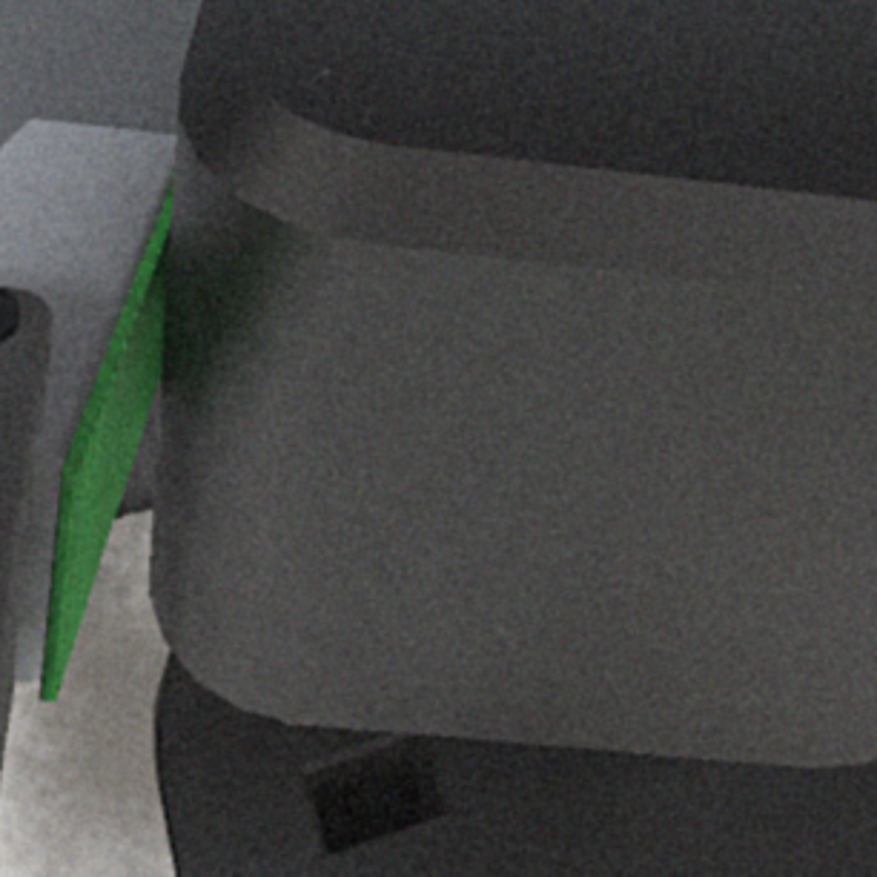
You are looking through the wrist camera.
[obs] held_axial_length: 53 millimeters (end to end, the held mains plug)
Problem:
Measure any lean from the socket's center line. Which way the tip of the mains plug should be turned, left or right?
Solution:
It should be turned to the right.

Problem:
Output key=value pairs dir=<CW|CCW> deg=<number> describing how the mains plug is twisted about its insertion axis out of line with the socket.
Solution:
dir=CW deg=21.4

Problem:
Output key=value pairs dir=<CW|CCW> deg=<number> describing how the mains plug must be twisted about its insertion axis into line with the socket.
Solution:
dir=CCW deg=21.4

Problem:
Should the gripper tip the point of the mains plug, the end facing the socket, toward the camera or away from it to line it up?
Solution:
Away from it

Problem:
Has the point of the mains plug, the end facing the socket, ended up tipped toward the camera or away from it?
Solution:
Toward the camera

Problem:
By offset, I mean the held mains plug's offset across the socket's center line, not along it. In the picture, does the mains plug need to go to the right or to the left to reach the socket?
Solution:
It needs to go to the right.
